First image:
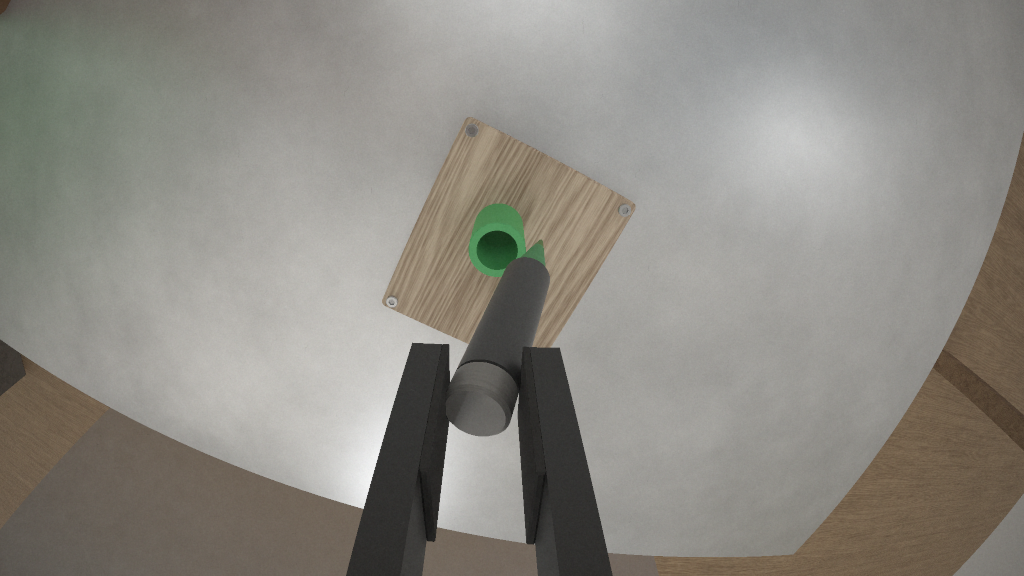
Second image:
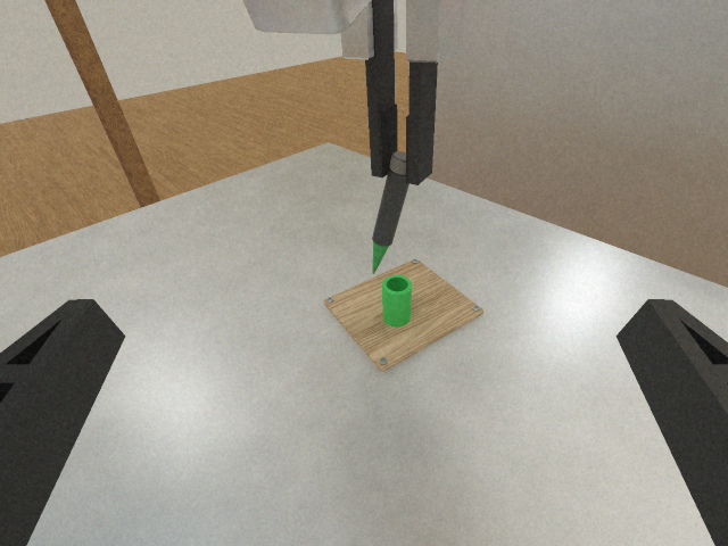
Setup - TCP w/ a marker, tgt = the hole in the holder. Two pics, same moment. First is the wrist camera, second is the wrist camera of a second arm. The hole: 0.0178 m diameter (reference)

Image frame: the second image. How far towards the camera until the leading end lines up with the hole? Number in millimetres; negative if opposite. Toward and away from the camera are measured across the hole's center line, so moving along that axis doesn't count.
+1.9

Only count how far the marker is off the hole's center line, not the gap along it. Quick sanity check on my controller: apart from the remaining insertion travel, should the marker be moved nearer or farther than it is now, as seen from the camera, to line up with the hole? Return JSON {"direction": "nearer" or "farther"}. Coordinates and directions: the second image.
{"direction": "nearer"}

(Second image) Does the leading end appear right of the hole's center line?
No

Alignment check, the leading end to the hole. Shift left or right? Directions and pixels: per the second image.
Right

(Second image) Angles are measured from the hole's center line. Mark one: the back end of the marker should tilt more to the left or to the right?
left

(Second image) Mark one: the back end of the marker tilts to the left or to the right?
right

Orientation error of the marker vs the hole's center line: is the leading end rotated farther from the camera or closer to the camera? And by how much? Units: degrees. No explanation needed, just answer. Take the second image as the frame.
Farther, 1°
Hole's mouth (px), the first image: [497, 250]
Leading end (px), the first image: [540, 241]
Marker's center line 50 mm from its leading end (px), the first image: [517, 302]
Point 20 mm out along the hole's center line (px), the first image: [496, 266]
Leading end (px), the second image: [373, 273]
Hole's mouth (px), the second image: [397, 284]
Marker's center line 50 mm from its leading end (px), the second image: [387, 221]
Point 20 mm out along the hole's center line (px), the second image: [397, 264]
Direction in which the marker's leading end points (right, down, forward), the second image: [-0.19, 0.75, 0.63]
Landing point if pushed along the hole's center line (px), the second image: [373, 283]
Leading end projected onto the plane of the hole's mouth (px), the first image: [539, 234]
